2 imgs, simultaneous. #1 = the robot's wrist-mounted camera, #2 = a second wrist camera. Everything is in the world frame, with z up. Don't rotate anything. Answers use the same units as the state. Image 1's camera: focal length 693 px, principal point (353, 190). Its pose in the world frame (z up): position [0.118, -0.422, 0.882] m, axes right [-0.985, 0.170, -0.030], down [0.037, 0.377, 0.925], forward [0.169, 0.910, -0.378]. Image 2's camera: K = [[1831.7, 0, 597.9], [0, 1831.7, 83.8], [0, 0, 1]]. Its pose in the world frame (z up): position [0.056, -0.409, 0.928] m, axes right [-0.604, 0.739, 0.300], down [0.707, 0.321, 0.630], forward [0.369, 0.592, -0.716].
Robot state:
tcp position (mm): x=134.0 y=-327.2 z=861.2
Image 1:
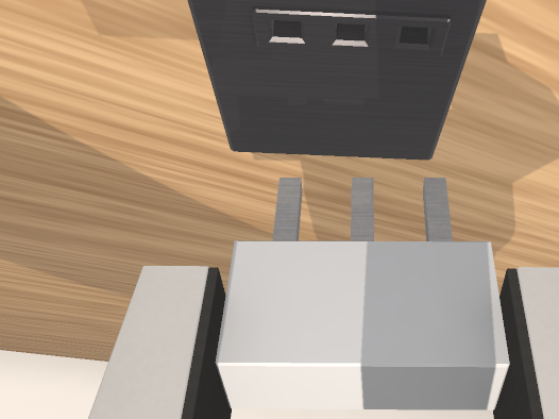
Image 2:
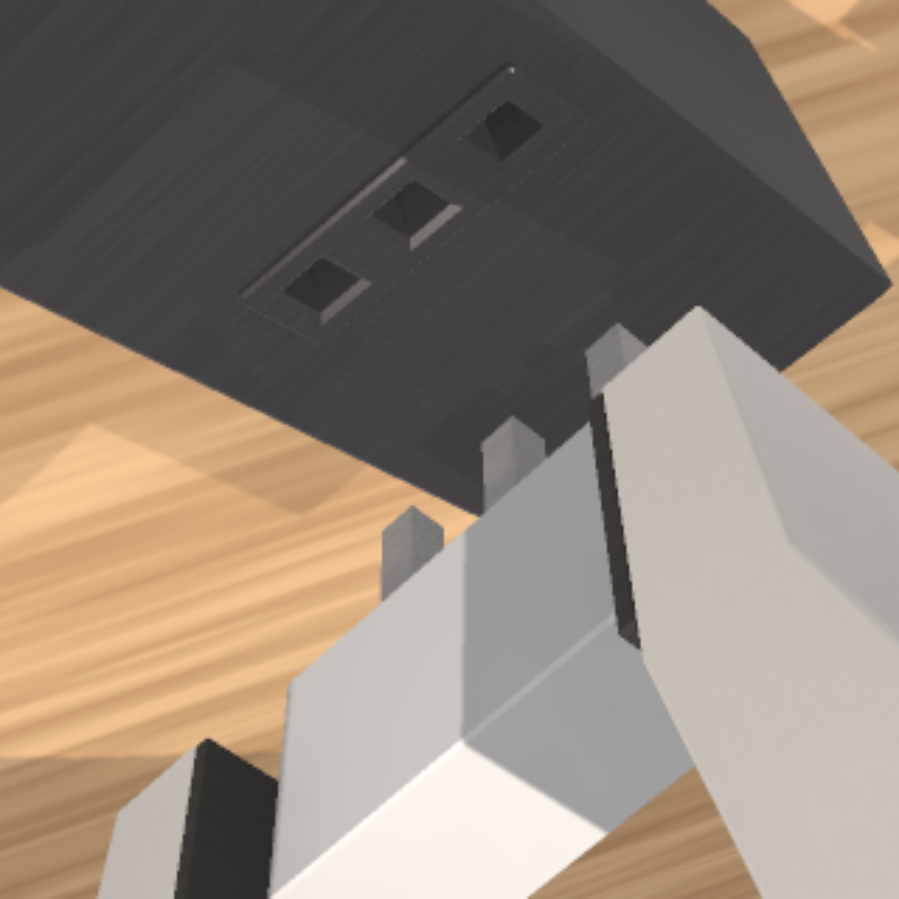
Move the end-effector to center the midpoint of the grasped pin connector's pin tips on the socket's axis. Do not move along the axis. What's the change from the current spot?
x=3.1 y=0.6 z=0.0
